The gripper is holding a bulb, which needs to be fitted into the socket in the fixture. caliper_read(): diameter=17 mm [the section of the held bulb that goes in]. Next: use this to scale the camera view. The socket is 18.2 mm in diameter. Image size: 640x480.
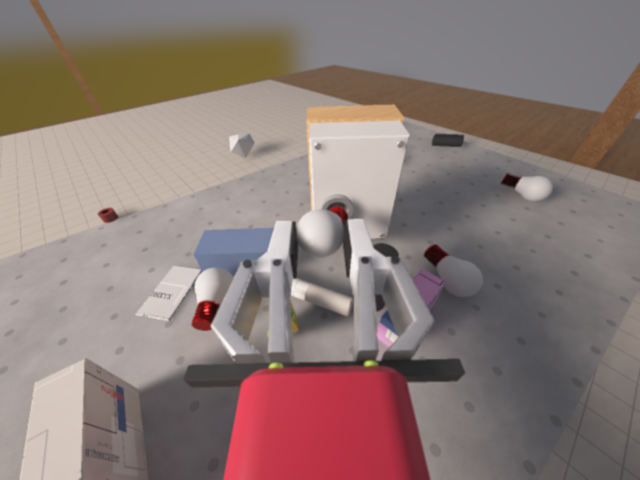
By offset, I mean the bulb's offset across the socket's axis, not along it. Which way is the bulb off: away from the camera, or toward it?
toward
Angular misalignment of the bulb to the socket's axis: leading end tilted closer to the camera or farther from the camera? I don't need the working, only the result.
Farther
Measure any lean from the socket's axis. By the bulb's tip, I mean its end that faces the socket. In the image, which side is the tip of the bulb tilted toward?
Right
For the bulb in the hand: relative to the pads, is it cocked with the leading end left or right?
Right
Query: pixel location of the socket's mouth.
x=337, y=211
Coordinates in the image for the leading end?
x=338, y=217
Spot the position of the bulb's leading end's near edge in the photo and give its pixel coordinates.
x=338, y=207
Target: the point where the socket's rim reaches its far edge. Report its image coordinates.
x=338, y=219
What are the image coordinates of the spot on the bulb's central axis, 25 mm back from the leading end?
x=326, y=227
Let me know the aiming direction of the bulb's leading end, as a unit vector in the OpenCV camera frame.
[0.38, -0.35, 0.85]
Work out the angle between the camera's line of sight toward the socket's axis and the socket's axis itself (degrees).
38
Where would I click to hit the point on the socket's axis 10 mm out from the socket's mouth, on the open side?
x=338, y=218
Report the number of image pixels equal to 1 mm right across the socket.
1.2
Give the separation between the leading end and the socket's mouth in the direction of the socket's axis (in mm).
15
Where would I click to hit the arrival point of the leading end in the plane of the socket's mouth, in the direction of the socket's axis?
x=337, y=205
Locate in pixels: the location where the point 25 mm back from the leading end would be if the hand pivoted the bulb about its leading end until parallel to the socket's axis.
x=340, y=240
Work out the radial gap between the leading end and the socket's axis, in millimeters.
6
